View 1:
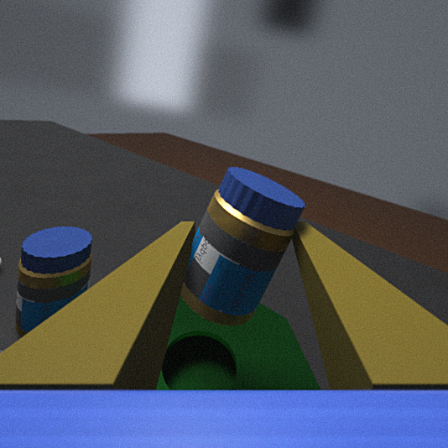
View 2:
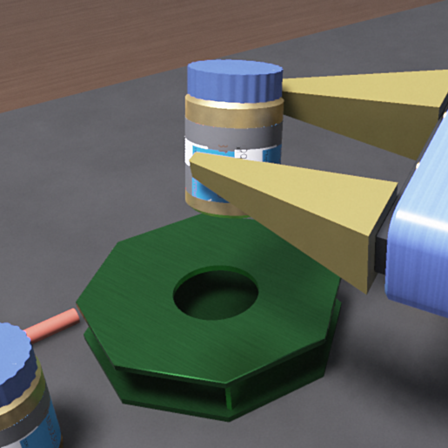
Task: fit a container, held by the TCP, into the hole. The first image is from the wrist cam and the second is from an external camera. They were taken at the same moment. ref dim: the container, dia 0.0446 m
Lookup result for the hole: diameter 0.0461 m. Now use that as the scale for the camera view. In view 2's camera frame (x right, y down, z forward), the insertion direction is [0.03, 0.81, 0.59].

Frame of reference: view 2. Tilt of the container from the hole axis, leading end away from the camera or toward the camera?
toward

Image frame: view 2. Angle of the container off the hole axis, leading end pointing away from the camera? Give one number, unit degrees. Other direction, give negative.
-13

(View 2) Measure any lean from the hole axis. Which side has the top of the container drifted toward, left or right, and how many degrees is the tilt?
Right, 5°

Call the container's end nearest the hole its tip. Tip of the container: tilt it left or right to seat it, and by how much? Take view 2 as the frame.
Right by 5°

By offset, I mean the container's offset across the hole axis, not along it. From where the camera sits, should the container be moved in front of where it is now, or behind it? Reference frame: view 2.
behind

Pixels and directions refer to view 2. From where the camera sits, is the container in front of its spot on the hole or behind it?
in front
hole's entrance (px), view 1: (200, 362)
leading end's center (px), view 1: (215, 293)
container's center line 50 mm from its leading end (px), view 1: (254, 210)
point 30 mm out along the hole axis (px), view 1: (208, 319)
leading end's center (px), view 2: (232, 203)
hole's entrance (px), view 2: (215, 291)
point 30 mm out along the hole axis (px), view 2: (211, 245)
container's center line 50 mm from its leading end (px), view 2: (234, 98)
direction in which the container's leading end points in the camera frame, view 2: [-0.04, 0.92, 0.38]
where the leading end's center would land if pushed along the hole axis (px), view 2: (238, 298)
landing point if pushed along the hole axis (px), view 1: (197, 384)

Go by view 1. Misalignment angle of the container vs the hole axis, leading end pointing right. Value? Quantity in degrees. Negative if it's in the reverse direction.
-14

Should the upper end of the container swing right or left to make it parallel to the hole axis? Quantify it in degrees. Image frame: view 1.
left, 14 degrees
